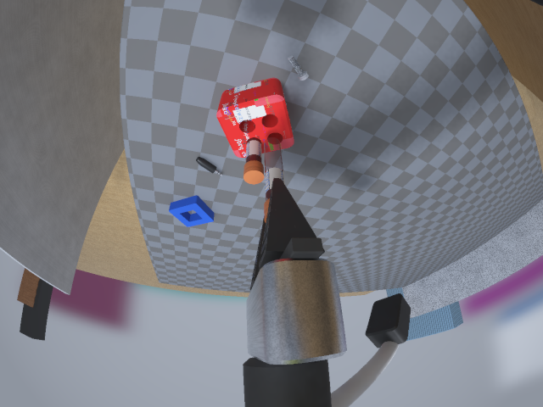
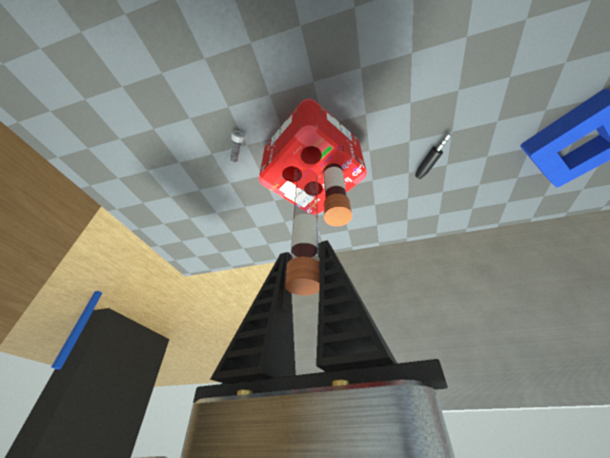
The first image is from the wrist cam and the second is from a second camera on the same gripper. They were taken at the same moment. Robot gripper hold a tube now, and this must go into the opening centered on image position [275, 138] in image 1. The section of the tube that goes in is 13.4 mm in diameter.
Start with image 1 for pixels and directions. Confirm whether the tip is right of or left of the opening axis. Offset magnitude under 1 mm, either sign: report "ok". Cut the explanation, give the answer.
Left
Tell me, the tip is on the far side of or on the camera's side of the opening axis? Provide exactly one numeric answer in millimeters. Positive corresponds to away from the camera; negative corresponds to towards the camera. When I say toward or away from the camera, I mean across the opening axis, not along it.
-6.2
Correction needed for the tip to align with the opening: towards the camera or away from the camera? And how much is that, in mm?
Away, 6.2 mm
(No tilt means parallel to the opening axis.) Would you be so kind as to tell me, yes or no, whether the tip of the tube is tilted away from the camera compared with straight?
Yes
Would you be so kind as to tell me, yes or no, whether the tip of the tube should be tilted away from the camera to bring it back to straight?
No
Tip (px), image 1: (271, 143)
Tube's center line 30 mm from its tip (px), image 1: (273, 167)
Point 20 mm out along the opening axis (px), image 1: (276, 153)
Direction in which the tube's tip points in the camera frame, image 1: [-0.04, -0.79, 0.61]
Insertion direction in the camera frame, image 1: [-0.05, -0.81, 0.58]
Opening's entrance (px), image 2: (311, 155)
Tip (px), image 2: (307, 177)
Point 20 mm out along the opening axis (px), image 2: (311, 174)
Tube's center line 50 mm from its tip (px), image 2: (304, 241)
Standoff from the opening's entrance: 13.7 mm
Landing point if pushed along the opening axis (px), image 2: (306, 164)
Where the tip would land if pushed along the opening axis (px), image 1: (271, 133)
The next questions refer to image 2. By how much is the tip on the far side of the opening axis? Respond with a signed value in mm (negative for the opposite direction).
6.3
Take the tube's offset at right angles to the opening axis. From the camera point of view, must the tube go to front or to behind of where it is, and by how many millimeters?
To front, 6.3 mm
